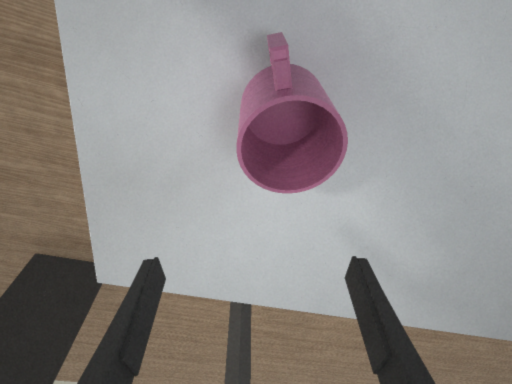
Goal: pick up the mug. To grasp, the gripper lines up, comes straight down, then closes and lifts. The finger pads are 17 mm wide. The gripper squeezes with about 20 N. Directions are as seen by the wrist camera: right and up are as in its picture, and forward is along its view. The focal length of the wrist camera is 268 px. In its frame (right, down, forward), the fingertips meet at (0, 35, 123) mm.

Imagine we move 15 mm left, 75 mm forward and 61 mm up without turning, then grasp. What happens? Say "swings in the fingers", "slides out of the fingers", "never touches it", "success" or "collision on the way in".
never touches it

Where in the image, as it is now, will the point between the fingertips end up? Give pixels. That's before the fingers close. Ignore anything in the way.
(234, 156)

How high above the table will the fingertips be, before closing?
91 mm

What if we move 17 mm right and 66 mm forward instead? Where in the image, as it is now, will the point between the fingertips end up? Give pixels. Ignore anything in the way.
(280, 241)

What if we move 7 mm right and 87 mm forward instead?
(264, 236)
